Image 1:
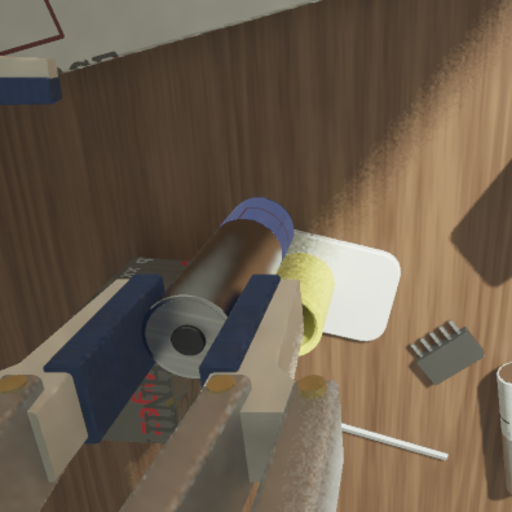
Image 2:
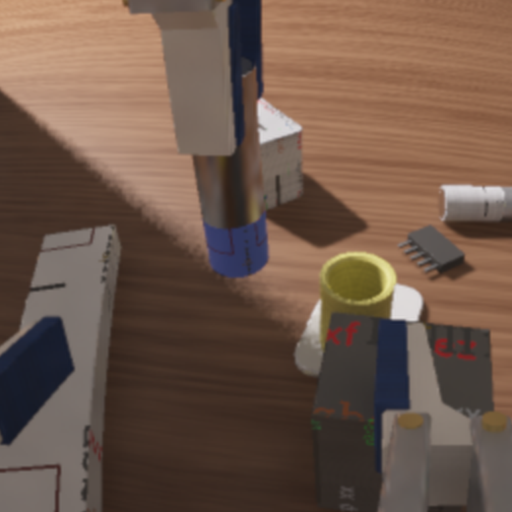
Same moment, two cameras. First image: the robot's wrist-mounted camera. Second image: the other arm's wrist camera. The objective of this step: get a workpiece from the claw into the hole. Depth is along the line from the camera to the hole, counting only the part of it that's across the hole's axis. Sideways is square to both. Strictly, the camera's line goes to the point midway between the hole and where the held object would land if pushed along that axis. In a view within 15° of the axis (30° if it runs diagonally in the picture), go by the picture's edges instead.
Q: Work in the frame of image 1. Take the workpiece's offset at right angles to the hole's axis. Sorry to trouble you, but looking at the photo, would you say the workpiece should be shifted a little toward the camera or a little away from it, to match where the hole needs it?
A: away
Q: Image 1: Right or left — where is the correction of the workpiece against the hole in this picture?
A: Right
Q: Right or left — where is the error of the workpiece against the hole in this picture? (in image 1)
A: Left
